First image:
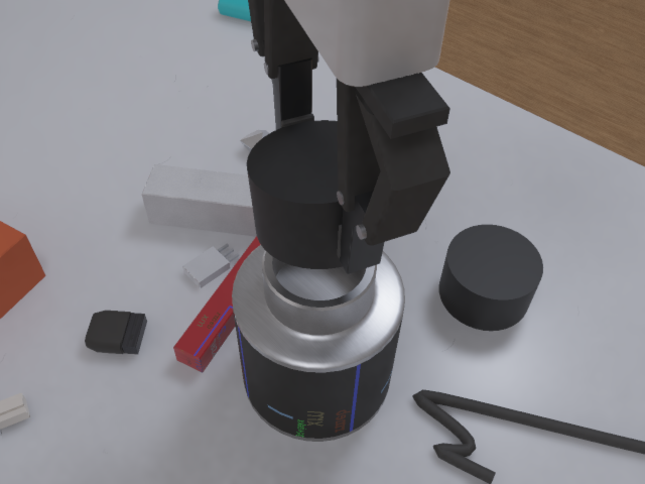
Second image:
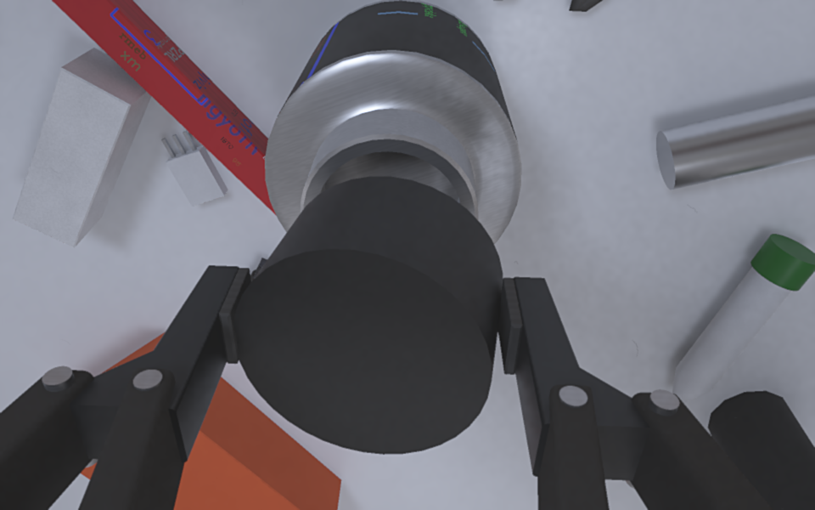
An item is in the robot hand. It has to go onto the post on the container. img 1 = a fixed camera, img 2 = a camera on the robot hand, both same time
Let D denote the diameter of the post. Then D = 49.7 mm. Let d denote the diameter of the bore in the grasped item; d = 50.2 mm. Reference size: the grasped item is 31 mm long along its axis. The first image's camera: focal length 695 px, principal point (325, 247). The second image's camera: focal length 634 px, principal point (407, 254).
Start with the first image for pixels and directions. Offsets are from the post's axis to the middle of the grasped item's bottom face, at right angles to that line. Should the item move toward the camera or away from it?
away
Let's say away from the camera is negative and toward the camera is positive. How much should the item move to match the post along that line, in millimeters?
-2.1 mm
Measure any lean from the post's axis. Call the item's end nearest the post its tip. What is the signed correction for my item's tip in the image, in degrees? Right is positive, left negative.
-4°
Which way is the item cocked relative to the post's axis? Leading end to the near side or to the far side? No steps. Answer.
Near side
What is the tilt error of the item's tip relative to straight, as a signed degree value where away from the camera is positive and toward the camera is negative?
-9°
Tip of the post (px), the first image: (319, 261)
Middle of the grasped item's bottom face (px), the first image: (322, 223)
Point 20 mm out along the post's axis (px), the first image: (320, 231)
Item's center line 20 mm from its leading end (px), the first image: (320, 183)
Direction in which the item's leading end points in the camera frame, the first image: [0.04, 0.74, 0.67]
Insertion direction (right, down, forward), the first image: [-0.02, 0.63, 0.78]
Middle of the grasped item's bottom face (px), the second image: (392, 276)
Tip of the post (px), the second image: (388, 219)
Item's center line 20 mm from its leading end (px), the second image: (372, 327)
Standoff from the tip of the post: 27.3 mm
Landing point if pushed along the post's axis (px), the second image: (397, 220)
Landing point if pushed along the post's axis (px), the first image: (321, 265)
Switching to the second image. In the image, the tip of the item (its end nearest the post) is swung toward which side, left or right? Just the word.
right
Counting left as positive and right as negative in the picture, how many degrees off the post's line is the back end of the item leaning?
10°
